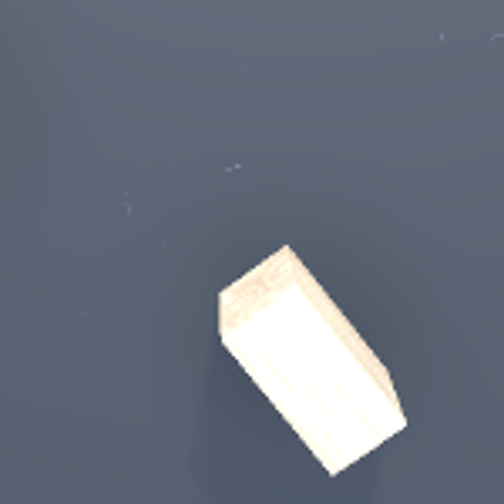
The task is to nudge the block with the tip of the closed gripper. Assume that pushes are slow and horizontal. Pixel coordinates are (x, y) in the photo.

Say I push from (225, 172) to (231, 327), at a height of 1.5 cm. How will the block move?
It slides, and turns counterclockwise by about 20° (seen from above).
